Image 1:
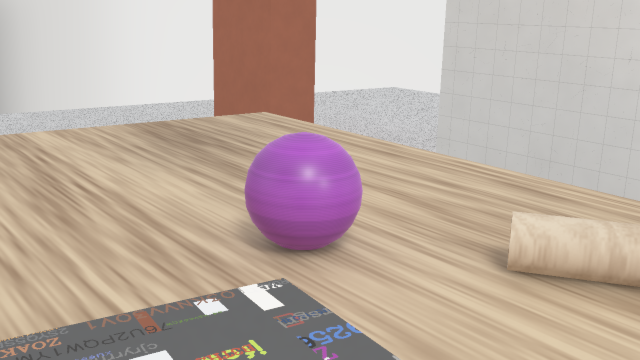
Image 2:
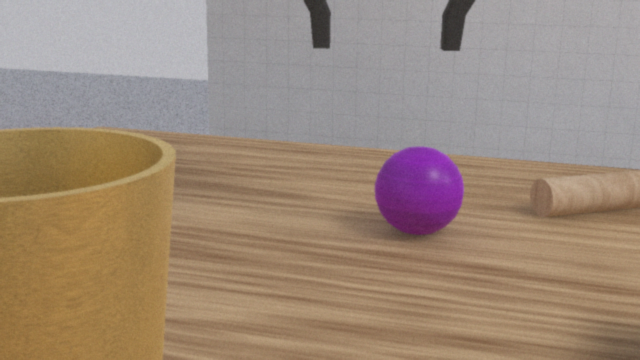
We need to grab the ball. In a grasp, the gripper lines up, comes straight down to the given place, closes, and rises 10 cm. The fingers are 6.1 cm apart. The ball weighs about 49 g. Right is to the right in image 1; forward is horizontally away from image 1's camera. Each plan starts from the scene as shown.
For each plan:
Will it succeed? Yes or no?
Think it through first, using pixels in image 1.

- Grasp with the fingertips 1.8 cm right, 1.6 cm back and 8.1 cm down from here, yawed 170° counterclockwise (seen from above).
Open fingertips: (220, 173) and (308, 203)
Their height above the table: 3.4 cm
Way in: clear.
The fingers overlap it by 1.1 cm from their tips.
They only catch its edge, so the first finger pushes it aside.
Answer: No

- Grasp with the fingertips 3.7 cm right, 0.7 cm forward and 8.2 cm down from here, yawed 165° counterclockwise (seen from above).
Open fingertips: (270, 164) and (349, 192)
Their height above the table: 3.3 cm
Way in: clear.
The fingers overlap it by 2.1 cm from their tips.
Width at the pads: 5.1 cm
Once gripped, the pads press on it about 10° from head-on.
Weight: about 49 g
Center of mass: (303, 191), 0.3 cm horizontally from the middle of where it's gripped
The pads can hold that.
Answer: Yes

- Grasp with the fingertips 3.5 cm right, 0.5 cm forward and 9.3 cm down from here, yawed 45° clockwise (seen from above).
Open fingertips: (294, 184) and (309, 221)
Their height above the table: 2.2 cm
Way in: clear.
The fingers overlap it by 3.2 cm from their tips.
Width at the pads: 5.3 cm
Once gripped, the pads press on it head-on.
Weight: about 49 g
Center of mass: (303, 191), 0.1 cm horizontally from the middle of where it's gripped
The pads can hold that.
Answer: Yes
